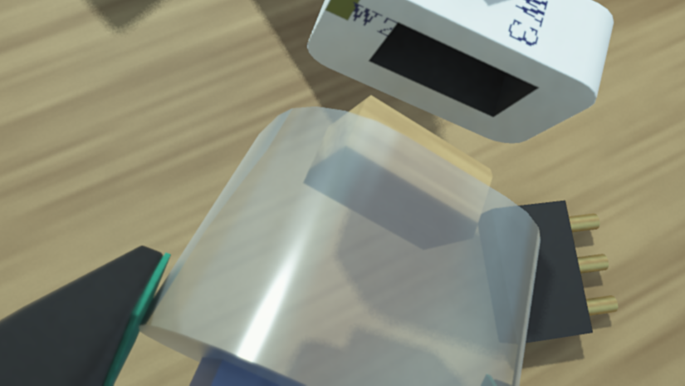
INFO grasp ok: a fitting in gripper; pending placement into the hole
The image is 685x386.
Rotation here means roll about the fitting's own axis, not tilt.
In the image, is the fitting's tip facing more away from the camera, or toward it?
away

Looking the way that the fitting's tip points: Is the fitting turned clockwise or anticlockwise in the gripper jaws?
clockwise
